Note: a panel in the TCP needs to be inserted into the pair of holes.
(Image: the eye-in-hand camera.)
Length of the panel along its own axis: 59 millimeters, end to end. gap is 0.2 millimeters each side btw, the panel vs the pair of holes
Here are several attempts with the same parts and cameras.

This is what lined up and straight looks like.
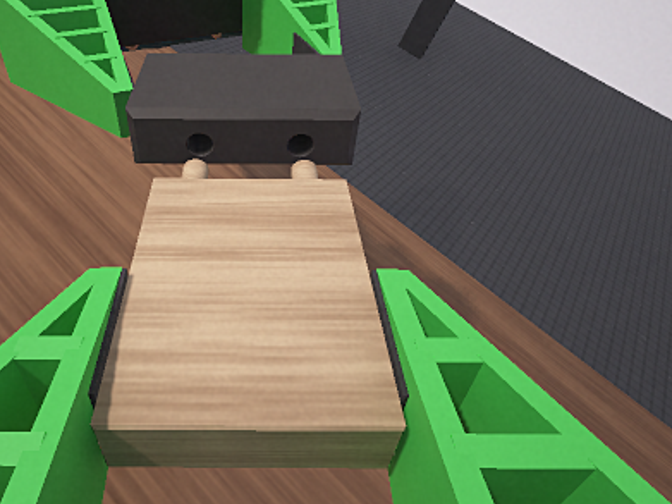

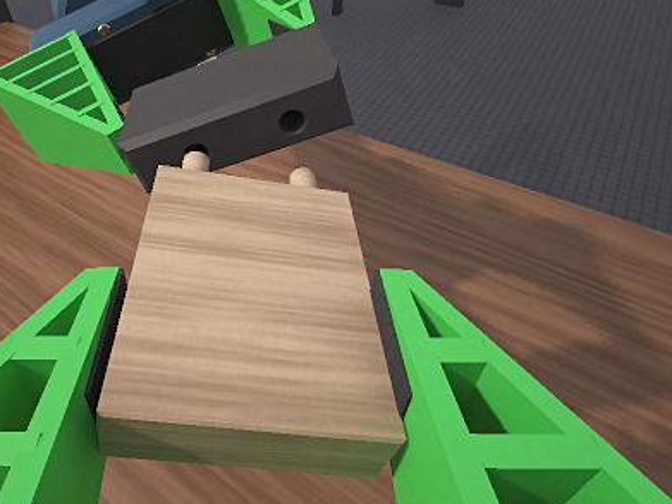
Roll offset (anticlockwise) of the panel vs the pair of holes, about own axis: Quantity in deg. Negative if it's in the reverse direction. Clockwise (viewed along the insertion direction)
-30.5
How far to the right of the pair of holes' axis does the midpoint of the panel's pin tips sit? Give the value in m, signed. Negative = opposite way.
0.0007
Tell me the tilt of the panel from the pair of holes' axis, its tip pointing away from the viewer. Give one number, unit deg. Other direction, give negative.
-2.5
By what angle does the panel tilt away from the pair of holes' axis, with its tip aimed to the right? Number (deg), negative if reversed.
3.8
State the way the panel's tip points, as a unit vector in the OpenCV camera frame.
[0.00, -0.61, 0.79]

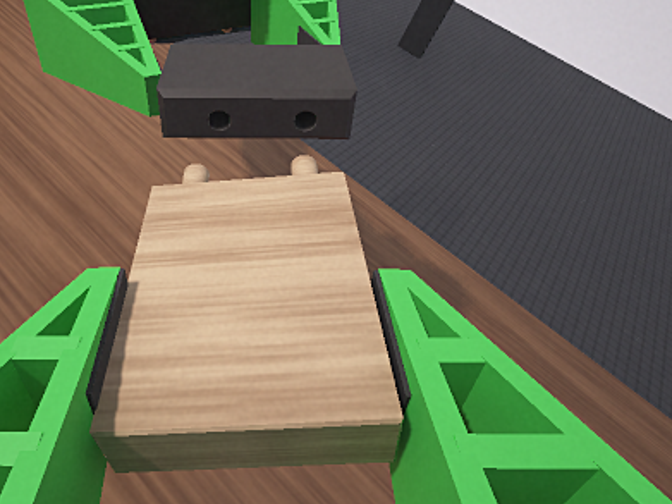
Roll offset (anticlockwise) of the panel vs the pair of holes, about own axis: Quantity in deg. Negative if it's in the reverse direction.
6.0
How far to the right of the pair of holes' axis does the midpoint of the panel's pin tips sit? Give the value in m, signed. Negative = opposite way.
-0.0032
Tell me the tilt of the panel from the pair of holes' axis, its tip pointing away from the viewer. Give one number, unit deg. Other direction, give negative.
0.0
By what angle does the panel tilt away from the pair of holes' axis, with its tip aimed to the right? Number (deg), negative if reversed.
0.0
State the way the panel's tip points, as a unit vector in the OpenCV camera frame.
[0.00, -0.61, 0.79]

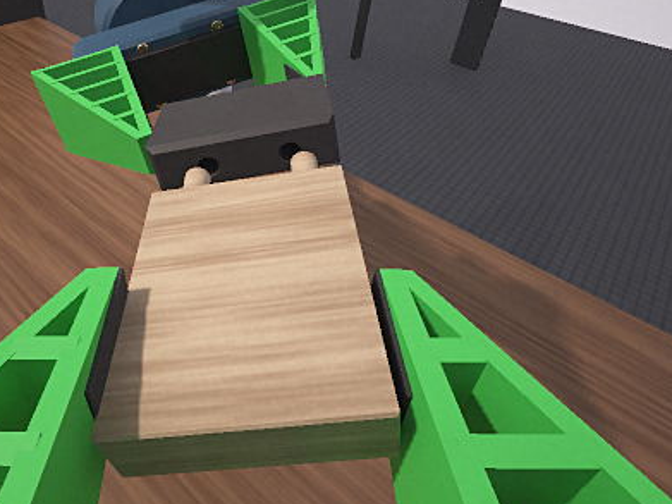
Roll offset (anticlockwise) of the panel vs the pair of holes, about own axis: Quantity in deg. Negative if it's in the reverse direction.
-1.8
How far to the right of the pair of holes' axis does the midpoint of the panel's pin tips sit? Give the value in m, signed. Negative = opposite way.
0.0003
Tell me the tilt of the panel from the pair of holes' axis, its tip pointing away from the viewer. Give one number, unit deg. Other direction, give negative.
-5.6
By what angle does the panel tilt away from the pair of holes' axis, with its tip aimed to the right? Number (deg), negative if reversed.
-1.5
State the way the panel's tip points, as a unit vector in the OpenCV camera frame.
[0.00, -0.61, 0.79]

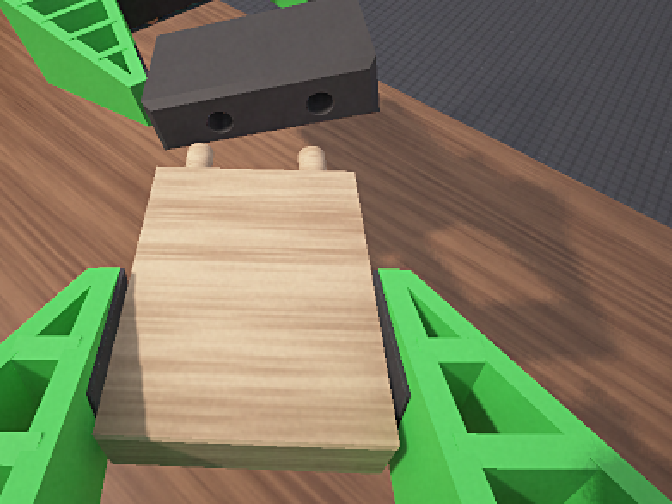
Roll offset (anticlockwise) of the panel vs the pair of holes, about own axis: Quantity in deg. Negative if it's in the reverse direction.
-13.6
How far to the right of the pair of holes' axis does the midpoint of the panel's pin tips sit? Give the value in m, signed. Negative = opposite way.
-0.0032
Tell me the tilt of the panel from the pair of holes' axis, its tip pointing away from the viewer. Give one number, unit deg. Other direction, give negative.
0.8
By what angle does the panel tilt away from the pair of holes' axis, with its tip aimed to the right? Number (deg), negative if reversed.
2.1
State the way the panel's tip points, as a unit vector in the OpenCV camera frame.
[0.03, -0.70, 0.71]

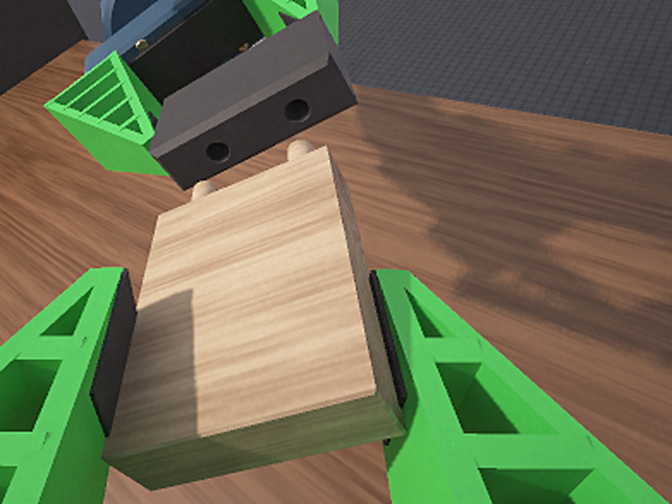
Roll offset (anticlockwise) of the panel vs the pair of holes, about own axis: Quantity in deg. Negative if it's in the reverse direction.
-4.0
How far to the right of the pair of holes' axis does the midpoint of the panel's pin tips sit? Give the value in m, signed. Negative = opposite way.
-0.0011
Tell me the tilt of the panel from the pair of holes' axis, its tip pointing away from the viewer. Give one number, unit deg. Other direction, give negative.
0.0
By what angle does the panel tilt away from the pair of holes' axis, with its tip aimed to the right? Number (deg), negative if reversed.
0.0
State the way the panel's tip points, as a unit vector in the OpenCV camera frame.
[0.01, -0.60, 0.80]

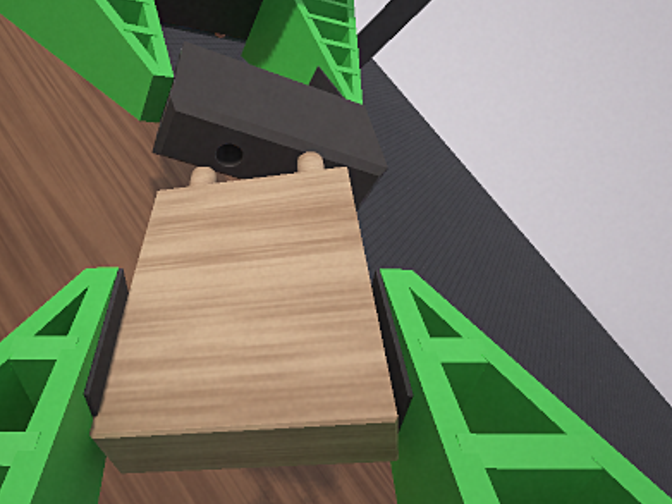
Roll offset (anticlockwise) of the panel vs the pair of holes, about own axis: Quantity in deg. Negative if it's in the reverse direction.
32.1
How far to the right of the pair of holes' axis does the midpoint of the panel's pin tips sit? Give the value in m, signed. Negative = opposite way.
-0.0046
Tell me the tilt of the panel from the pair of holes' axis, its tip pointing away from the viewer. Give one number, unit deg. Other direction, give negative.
0.3
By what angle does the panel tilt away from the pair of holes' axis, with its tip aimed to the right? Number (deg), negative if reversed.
2.3
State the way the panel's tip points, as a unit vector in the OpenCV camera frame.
[0.03, -0.61, 0.79]

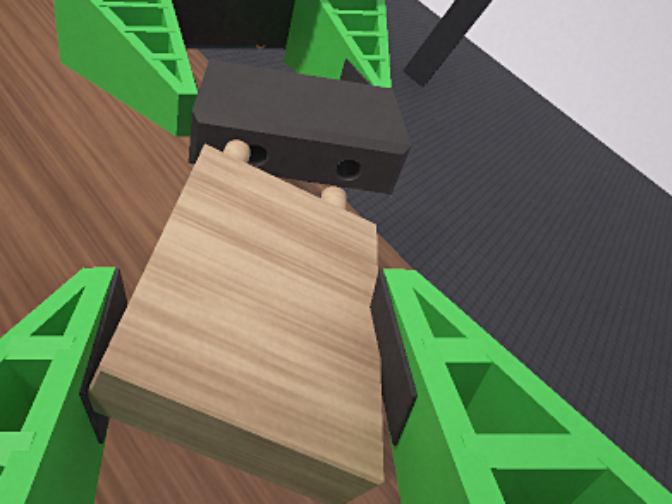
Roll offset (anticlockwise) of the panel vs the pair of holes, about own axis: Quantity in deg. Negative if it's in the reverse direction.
-15.7
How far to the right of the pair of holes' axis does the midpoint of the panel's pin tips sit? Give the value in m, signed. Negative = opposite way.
-0.0035
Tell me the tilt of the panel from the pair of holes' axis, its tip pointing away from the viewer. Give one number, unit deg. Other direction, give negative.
1.1
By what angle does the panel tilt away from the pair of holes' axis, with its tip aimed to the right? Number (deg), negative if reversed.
6.4
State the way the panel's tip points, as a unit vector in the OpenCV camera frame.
[0.18, -0.58, 0.79]
